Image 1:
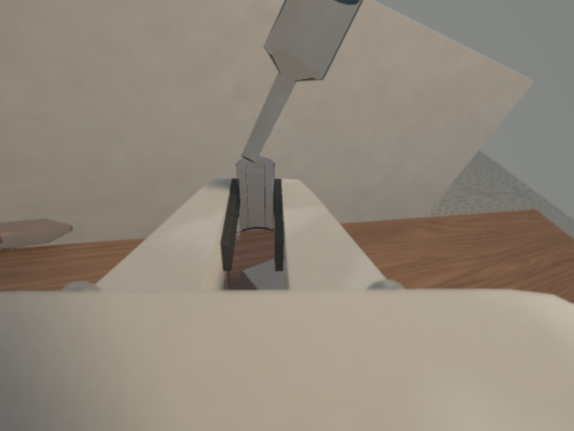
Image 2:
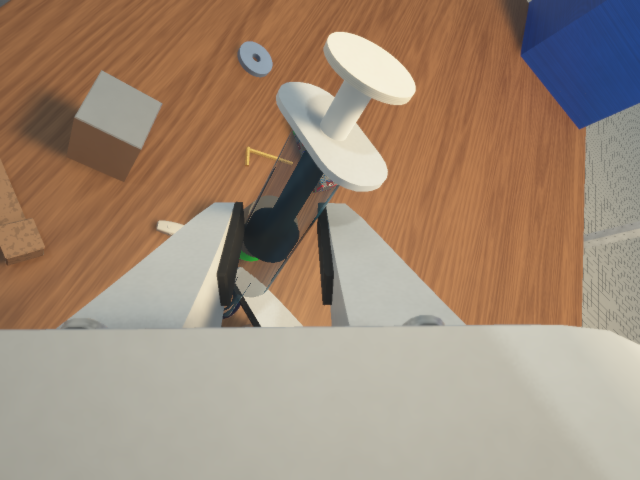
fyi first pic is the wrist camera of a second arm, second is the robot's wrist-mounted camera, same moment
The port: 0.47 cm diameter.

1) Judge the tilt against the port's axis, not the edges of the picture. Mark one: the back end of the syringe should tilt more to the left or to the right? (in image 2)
left

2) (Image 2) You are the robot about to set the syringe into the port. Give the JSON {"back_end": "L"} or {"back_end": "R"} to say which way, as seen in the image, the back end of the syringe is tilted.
{"back_end": "R"}

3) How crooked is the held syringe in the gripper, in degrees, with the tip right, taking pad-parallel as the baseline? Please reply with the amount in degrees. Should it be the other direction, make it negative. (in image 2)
-23.0

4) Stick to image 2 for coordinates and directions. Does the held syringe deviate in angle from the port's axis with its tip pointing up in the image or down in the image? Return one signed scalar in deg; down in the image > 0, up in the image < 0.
28.7

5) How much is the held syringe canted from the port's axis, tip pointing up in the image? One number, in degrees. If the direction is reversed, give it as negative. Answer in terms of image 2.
-28.7

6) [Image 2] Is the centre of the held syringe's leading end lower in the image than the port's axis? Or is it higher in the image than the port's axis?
lower

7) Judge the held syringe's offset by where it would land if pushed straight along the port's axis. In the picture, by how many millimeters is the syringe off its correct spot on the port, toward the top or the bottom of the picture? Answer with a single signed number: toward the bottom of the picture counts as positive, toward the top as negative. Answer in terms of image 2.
+5 mm
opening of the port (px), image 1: [255, 164]
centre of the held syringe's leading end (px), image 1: [248, 159]
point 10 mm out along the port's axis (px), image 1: [254, 125]
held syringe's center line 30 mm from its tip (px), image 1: [309, 31]
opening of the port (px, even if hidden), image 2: [221, 296]
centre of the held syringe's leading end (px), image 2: [225, 311]
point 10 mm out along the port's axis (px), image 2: [222, 296]
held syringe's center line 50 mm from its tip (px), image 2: [282, 216]
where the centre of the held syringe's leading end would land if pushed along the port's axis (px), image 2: [225, 311]
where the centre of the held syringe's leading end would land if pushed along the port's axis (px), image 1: [248, 173]
